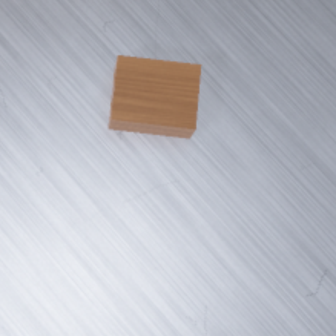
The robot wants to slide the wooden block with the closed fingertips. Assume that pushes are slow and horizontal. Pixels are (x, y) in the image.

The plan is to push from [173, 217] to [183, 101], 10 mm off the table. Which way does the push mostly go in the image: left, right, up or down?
up

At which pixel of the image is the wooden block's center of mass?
[154, 97]

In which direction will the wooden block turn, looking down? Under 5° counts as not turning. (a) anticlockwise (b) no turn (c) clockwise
a
